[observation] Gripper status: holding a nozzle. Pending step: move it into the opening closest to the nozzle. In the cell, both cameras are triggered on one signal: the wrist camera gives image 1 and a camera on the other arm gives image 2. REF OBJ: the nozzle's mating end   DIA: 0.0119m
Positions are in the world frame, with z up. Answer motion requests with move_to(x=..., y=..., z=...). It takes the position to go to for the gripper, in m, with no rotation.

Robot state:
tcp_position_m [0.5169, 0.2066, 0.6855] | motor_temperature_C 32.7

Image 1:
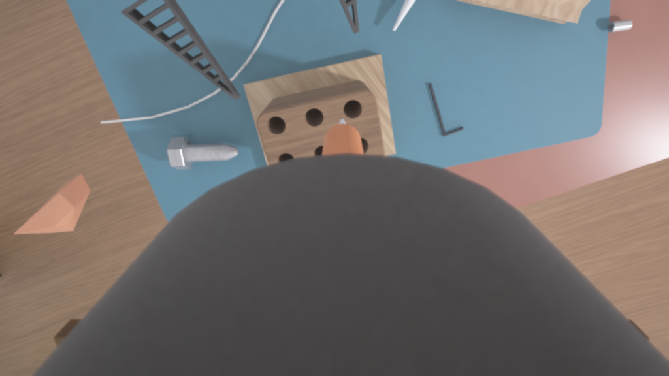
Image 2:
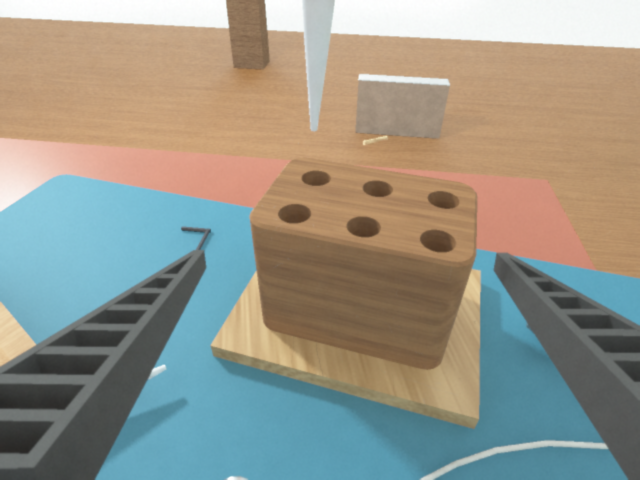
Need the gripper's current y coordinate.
0.2066 m
